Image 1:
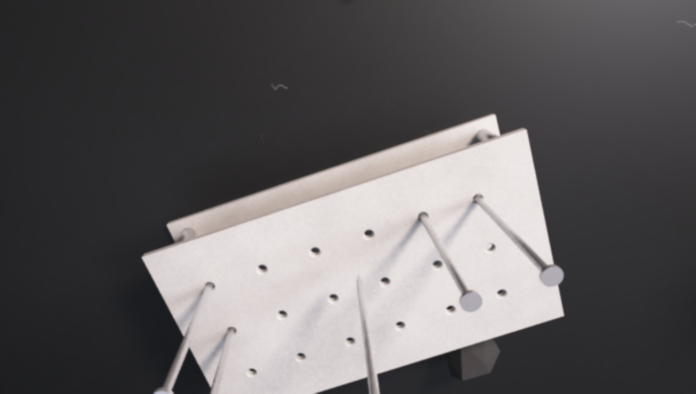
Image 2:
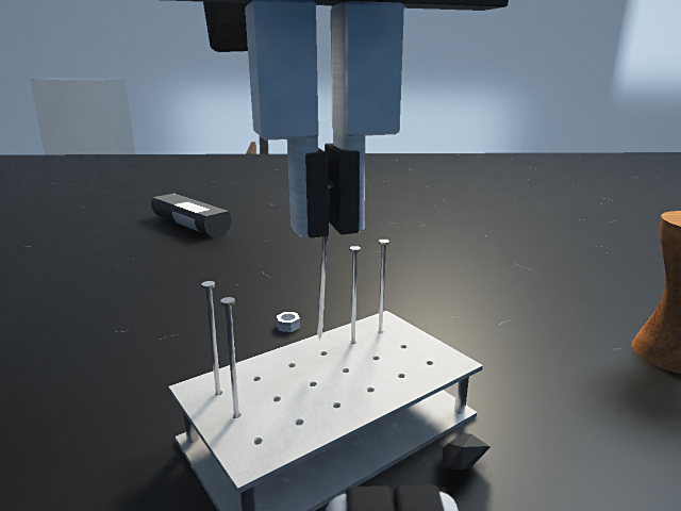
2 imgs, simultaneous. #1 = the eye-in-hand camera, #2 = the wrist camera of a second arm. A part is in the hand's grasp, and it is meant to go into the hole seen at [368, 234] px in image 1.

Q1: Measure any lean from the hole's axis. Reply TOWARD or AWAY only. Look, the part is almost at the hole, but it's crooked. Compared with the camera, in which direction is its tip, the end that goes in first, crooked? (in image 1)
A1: TOWARD
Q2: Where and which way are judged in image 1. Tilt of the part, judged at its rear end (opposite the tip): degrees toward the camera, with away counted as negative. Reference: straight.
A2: -10°
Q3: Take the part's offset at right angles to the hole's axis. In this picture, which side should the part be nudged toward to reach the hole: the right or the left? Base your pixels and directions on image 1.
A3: It should be nudged toward the right.
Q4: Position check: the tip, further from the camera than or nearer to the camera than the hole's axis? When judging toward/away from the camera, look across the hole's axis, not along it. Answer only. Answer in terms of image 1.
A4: further
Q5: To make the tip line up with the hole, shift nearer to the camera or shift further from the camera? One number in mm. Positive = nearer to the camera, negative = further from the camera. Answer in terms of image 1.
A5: 6.2
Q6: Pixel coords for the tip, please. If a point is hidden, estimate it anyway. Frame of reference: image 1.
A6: [358, 274]
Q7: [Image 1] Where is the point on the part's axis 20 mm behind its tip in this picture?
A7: [365, 325]
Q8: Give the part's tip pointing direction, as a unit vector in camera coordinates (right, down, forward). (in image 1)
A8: [-0.06, -0.48, 0.87]
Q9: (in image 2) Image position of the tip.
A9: [319, 340]
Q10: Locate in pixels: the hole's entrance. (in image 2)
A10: [323, 353]
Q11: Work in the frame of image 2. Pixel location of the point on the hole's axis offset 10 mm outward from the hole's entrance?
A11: [323, 333]
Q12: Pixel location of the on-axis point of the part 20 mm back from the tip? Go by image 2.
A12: [321, 302]
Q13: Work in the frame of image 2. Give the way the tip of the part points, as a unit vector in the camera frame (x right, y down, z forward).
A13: [-0.07, 0.87, 0.49]
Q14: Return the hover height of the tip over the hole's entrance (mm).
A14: 11.5
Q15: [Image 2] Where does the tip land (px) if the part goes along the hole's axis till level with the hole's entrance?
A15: [319, 362]
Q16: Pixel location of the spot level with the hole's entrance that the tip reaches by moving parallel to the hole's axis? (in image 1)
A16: [355, 256]
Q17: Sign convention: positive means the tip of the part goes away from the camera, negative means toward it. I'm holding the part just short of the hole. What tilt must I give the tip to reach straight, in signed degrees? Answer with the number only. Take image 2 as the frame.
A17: -9
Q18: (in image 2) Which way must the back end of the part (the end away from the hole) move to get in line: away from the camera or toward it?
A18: Away from the camera
